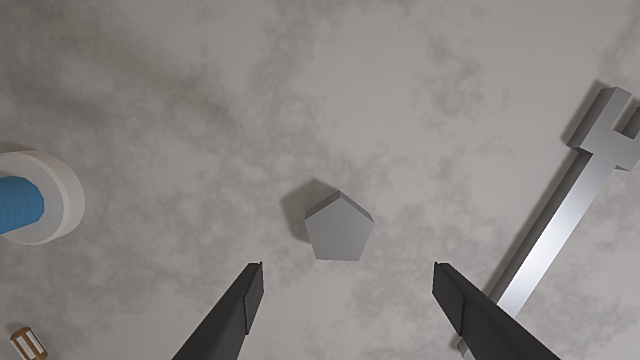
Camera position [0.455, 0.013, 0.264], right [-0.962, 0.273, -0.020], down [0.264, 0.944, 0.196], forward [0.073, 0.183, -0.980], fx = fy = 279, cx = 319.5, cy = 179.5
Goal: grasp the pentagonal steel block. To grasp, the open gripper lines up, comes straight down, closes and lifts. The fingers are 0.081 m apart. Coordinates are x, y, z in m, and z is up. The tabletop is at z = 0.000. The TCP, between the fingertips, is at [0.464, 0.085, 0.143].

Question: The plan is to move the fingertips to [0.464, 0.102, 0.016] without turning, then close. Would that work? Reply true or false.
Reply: true

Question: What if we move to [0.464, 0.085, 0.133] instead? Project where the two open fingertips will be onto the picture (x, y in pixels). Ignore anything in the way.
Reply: [267, 266] and [425, 266]

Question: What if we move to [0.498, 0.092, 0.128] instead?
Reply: [213, 288] and [363, 288]
